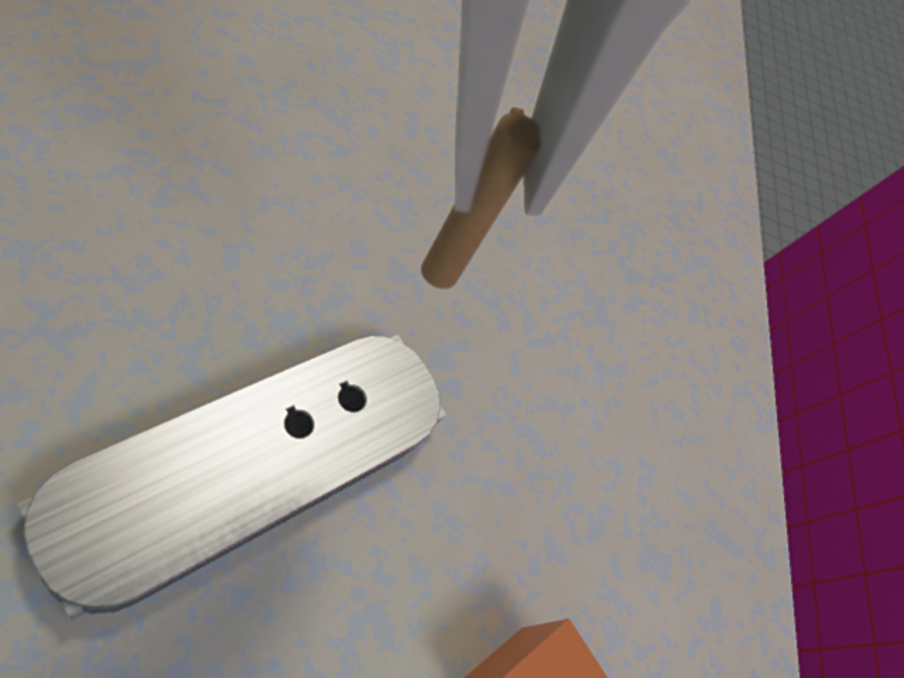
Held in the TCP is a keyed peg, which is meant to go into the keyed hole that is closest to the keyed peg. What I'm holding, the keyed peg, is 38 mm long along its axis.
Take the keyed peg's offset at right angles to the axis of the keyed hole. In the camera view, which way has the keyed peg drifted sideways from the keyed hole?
To the left
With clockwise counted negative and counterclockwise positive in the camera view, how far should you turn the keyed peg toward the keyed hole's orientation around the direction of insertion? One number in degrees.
+31.6°
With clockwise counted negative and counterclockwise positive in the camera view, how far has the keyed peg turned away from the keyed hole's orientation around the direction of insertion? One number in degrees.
-31.6°
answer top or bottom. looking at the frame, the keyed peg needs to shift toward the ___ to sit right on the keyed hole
top
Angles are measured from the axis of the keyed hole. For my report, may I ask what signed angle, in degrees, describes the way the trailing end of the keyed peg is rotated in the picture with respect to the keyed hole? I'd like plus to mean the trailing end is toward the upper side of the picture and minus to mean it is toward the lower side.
+6.0°
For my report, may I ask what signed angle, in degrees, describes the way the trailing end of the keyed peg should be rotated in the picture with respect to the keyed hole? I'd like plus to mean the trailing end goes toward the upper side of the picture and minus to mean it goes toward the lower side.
-6.0°
